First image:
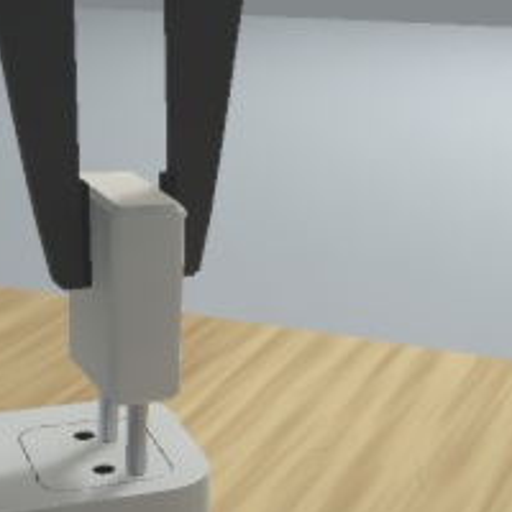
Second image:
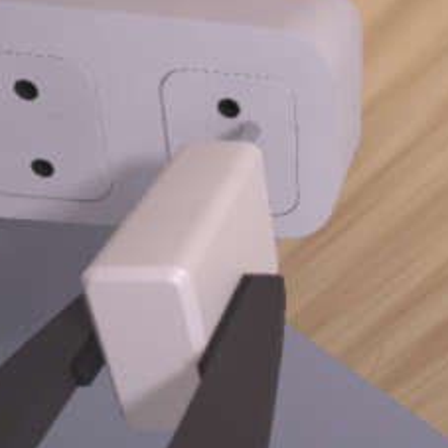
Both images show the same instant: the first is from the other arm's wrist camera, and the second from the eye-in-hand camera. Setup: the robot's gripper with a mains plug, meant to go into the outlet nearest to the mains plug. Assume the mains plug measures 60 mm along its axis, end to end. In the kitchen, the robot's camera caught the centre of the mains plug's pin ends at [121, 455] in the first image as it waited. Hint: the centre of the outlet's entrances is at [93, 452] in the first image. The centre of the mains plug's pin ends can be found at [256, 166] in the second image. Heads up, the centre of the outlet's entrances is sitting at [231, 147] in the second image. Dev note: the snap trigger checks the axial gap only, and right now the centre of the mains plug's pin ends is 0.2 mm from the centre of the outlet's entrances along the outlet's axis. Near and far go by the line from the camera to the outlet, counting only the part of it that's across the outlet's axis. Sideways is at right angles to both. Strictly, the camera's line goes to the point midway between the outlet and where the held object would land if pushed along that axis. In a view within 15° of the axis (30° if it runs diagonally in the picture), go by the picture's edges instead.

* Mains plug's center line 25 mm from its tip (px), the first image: [123, 347]
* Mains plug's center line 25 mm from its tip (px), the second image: [222, 229]
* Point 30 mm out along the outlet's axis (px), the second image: [177, 222]
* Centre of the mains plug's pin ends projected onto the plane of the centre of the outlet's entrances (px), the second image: [256, 166]
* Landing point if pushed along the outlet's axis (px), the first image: [121, 456]
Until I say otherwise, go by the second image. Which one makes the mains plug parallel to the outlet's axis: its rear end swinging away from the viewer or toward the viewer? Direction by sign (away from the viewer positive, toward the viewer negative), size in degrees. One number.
1
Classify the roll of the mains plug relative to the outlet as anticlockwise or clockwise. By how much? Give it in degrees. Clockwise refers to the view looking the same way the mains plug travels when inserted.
5 degrees anticlockwise
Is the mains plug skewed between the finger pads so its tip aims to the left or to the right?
Left
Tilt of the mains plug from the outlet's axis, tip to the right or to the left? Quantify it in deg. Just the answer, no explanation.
2 degrees left
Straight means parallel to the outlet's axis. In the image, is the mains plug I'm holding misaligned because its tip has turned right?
No
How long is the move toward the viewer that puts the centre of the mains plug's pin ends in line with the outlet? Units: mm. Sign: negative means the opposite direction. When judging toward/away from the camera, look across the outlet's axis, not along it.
1
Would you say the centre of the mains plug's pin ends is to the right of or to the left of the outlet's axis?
Right
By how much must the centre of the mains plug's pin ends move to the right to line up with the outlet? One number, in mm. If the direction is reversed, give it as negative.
-7
